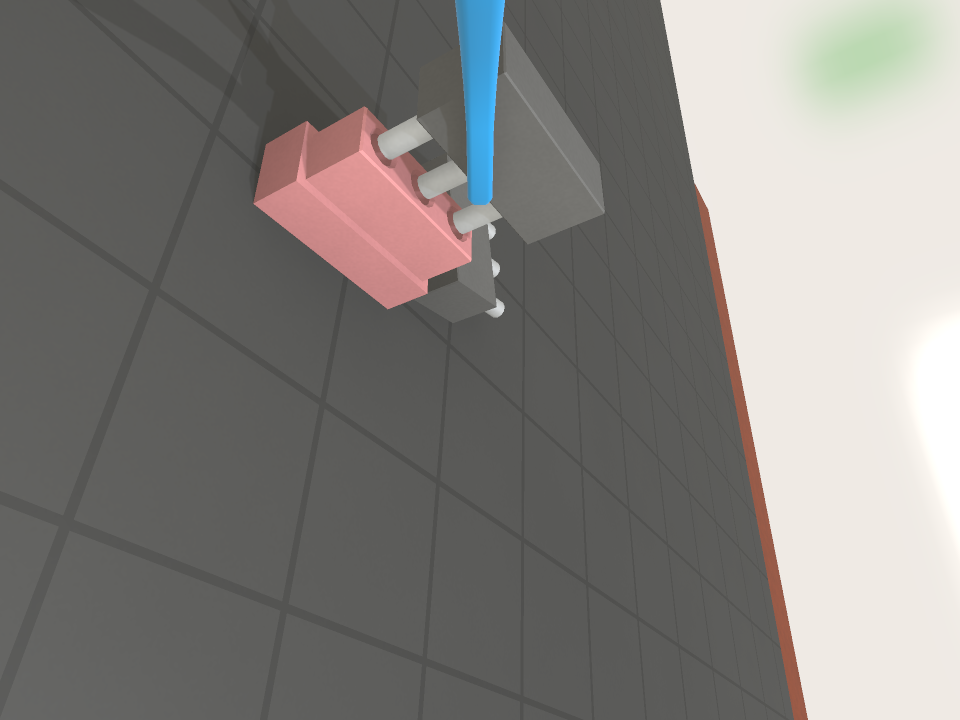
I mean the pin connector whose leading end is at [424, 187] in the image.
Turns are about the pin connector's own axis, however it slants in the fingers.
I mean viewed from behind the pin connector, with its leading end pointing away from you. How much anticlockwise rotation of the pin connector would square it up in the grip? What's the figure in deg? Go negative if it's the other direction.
0
